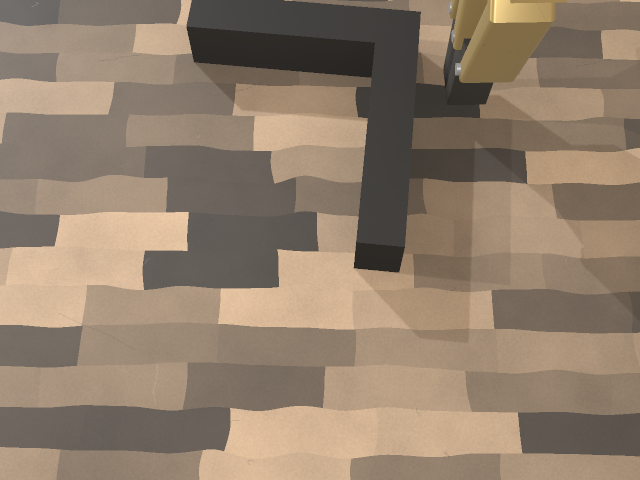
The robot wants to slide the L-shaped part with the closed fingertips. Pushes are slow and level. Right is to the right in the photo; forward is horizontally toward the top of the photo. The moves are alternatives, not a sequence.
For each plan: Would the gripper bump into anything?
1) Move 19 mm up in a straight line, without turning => No.
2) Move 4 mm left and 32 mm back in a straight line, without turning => No.
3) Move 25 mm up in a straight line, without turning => No.
